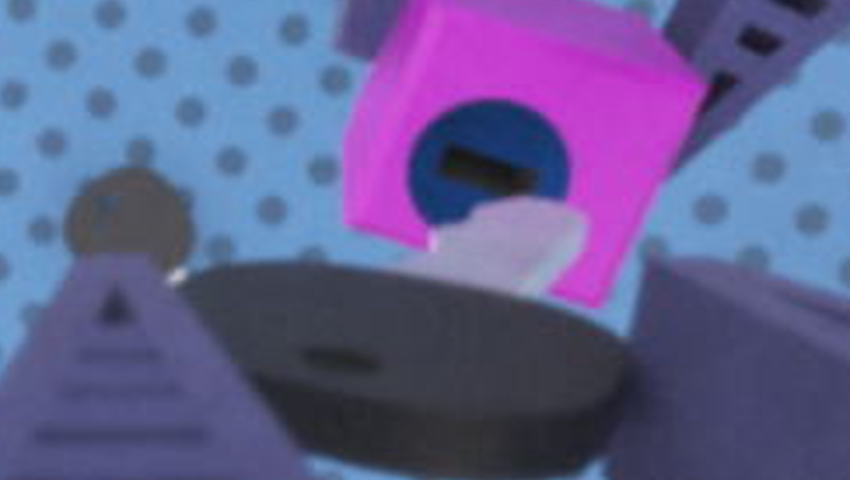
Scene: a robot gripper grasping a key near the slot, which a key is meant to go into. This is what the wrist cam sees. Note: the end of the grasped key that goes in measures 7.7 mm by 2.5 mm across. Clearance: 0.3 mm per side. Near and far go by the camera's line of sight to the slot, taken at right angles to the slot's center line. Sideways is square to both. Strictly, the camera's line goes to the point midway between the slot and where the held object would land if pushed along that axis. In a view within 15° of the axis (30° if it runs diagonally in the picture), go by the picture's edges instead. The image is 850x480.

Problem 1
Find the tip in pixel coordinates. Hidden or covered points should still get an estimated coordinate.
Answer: (536, 215)
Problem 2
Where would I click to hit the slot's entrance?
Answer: (487, 173)
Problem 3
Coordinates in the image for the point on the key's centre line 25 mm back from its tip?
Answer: (453, 289)
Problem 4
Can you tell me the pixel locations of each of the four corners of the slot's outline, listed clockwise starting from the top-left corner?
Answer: (447, 141), (542, 173), (527, 205), (433, 174)
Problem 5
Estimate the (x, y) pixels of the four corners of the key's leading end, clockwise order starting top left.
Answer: (522, 196), (555, 201), (550, 234), (517, 229)
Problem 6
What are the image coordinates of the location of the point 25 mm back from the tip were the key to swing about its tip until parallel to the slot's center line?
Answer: (580, 338)
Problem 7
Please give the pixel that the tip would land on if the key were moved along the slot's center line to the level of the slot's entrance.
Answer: (507, 133)
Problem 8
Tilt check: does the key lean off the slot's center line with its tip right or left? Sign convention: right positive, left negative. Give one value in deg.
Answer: 14
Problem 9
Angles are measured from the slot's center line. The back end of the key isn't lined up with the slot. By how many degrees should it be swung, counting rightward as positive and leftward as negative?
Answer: +14°
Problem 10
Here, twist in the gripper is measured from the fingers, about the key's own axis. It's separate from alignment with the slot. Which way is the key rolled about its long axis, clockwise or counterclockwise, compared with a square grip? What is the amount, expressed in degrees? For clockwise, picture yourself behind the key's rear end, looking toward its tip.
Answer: 3° clockwise
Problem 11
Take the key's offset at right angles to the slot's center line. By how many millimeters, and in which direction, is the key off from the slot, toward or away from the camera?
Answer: 3.0 mm toward the camera
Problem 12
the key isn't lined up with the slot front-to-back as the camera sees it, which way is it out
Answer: forward, toward the camera
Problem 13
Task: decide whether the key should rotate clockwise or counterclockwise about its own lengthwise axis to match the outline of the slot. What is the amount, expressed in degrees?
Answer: 15° clockwise
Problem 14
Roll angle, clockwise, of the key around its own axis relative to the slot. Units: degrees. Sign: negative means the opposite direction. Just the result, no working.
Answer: -15
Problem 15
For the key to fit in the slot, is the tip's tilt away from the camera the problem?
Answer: Yes
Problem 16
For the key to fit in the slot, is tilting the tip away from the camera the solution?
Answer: No
